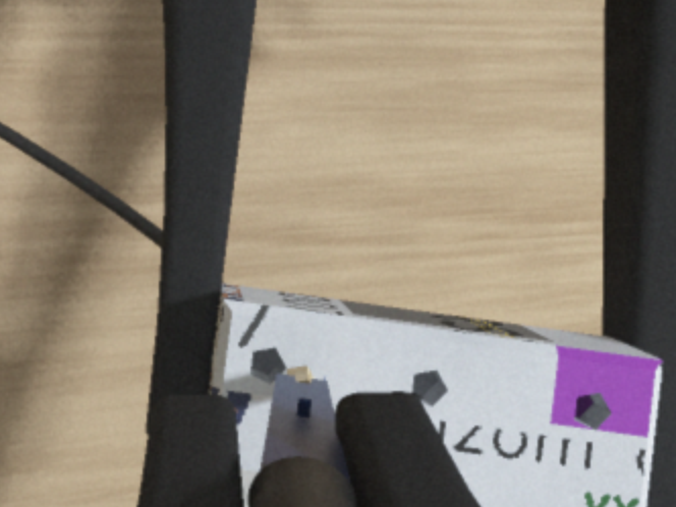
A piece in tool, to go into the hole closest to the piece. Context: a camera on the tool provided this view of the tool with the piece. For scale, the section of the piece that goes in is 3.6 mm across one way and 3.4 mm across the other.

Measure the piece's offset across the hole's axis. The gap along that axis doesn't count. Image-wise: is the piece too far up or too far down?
Too far down
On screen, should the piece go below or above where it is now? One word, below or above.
above
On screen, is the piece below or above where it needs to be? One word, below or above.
below
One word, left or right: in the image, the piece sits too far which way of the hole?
right
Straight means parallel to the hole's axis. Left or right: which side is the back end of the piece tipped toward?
Left
